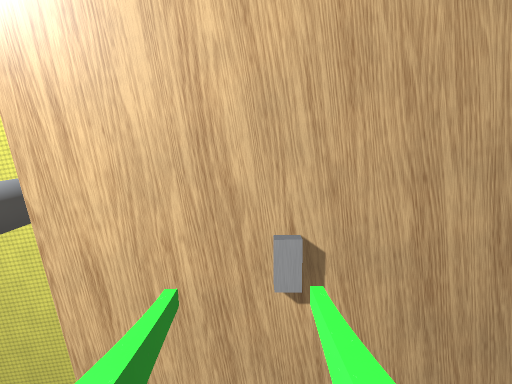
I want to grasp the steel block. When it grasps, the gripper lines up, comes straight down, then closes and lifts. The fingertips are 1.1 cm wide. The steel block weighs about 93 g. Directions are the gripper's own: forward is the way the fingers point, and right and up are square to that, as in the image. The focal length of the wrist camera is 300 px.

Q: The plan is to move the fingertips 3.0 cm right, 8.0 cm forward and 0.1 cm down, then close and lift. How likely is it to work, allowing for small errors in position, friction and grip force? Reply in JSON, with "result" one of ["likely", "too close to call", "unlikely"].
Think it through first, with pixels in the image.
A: Open fingertips: (240, 246) and (329, 244)
Their height above the table: 0.7 cm
Way in: clear.
The fingers overlap it by 0.5 cm from their tips.
Width at the pads: 2.2 cm
Once gripped, the pads press on it head-on.
Weight: about 93 g
Center of mass: (287, 263), 1.6 cm horizontally from the middle of where it's gripped
The pads can hold that.
Answer: {"result": "likely"}
